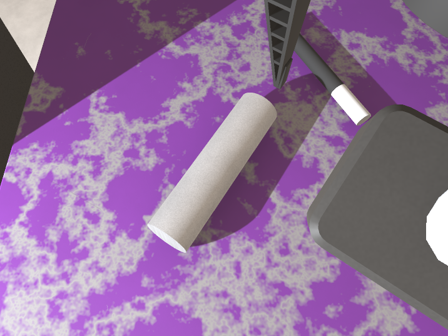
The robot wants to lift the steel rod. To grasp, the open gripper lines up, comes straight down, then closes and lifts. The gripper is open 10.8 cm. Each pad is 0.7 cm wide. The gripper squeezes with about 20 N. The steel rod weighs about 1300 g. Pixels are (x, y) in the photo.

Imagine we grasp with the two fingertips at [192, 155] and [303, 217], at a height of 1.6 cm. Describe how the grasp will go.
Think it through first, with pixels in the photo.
Way in: clear.
The fingers overlap it by 2.2 cm from their tips.
Width at the pads: 3.7 cm
Once gripped, the pads press on it head-on.
Weight: about 1300 g
Center of mass: [216, 167], 0.0 cm horizontally from the middle of where it's gripped
The pads can hold that.
Answer: It's held firmly, and lifts cleanly.
